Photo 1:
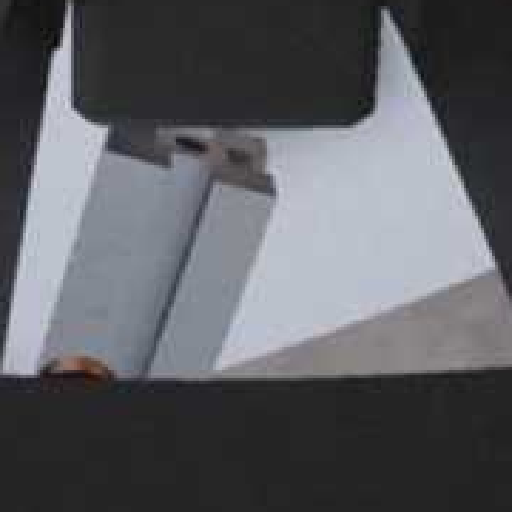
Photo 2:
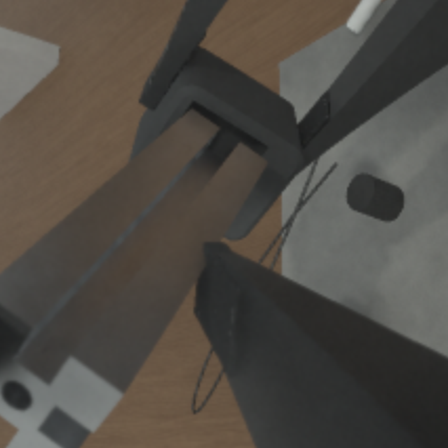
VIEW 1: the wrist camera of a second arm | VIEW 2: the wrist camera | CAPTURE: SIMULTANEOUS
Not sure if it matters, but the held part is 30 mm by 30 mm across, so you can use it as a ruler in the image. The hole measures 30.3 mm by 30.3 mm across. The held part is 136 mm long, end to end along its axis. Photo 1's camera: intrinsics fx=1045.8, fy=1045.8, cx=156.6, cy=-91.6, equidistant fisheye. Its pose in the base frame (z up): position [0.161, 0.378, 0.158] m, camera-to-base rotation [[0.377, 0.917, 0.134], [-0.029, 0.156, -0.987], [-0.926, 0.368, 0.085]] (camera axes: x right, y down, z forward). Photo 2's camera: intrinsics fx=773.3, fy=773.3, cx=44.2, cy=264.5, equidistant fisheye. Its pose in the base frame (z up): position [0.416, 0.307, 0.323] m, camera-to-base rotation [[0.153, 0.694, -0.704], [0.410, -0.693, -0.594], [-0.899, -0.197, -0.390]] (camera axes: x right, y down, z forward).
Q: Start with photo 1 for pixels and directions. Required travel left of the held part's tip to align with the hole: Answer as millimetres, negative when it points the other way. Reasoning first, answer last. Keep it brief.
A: Tip at (191, 144), hole at (193, 94)
Gap along the axis ≈ 9.7 mm
Pushed straight in, it lands at (193, 94)
Its miss has a component of 0.3 px right
Scale that way ≈ 5.64 px/mm
Offset = 0.3 / 5.64 = 0.1 mm
So: 0.1
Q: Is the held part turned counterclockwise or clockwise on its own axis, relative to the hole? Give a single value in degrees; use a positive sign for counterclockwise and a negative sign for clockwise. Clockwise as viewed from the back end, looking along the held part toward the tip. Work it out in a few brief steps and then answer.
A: Across its tip, its midline runs from (111, 121) to (270, 165)
Matched to the hole, that would run from (111, 122) to (270, 164)
So it's rolled about 2° counterclockwise
So: 2
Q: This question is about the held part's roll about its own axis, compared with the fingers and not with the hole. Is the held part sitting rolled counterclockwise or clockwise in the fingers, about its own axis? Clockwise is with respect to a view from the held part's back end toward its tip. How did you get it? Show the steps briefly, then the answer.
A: Across its tip, its midline runs from (111, 121) to (270, 165)
Square in the fingers, that would run from (121, 112) to (265, 177)
So it's rolled about 26° clockwise
So: clockwise
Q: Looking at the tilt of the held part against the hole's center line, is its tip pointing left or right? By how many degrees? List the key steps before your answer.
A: Tip at (191, 144)
50 mm back along its center line: (117, 368)
If it were straight, that would be at (184, 373)
The difference has a component of 66.5 px left
At about 5.08 px/mm, that's 66.5 / 5.08 = 13.1 mm
Its back end leans asin(13.1 / 50) = 15° that way, so its tip points right
So: 15° right
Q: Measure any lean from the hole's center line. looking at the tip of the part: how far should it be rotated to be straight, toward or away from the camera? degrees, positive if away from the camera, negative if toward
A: -2°
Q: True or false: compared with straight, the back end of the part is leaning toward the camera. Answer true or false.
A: true
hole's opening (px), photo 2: (207, 157)
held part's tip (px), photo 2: (206, 170)
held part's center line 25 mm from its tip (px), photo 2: (186, 195)
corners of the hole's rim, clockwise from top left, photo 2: (193, 100), (269, 147), (219, 211), (146, 168)
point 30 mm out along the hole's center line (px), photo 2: (203, 200)
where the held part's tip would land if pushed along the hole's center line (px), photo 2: (207, 157)
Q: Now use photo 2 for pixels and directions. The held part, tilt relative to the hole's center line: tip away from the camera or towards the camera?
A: away
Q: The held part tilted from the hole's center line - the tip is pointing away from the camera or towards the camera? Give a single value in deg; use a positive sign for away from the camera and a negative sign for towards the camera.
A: 9
